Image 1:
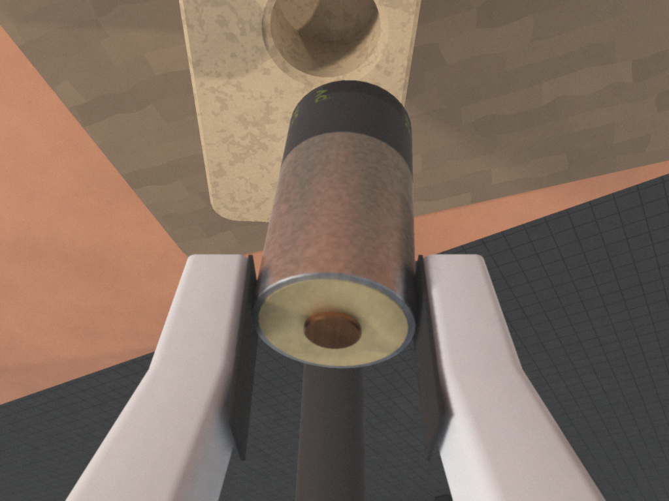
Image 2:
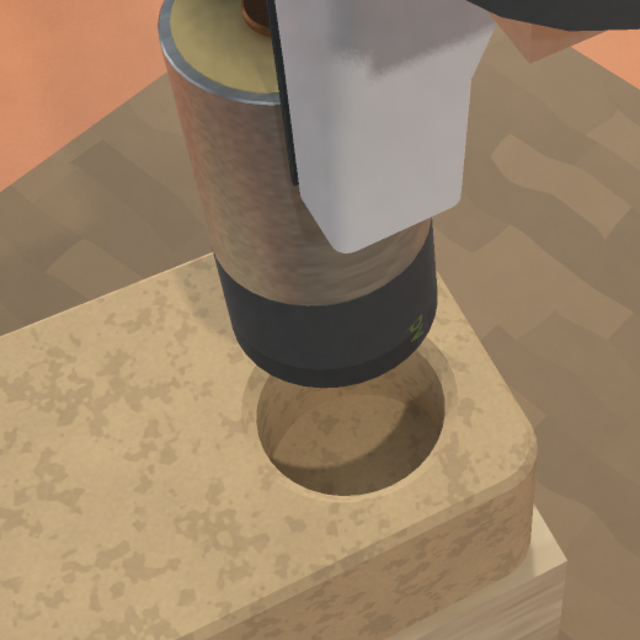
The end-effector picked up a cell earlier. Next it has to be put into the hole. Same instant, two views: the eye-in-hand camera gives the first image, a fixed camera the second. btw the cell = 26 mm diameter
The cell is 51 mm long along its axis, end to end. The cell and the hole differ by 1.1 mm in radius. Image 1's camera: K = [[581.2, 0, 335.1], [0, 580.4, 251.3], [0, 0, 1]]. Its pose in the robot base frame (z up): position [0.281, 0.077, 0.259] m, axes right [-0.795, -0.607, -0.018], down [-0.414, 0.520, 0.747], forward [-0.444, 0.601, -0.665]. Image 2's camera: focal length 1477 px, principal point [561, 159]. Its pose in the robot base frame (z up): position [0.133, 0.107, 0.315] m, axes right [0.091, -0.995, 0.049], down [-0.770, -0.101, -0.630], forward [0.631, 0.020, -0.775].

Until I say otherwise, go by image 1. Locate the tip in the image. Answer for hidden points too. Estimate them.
[350, 132]
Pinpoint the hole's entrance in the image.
[325, 32]
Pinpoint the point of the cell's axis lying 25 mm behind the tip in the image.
[343, 215]
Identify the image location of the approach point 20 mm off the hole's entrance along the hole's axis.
[322, 75]
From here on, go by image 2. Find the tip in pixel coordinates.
[335, 302]
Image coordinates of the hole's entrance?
[350, 403]
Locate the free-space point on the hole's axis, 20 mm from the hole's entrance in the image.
[341, 330]
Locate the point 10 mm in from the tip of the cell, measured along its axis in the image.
[327, 253]
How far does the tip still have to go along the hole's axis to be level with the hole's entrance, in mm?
38 mm
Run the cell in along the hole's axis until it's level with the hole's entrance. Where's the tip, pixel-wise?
[353, 445]
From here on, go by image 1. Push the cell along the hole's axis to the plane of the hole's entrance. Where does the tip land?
[350, 43]
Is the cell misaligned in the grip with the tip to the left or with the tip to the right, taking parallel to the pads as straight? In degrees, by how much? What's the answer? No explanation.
4° right
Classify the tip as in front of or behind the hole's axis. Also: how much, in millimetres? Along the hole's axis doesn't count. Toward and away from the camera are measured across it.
3 mm behind
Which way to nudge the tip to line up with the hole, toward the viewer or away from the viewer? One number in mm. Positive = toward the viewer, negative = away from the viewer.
3
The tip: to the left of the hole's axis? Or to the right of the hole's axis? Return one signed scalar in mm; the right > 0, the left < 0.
7
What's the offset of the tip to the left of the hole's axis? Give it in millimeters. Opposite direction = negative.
-7
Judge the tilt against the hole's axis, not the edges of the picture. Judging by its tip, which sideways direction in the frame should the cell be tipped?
Left
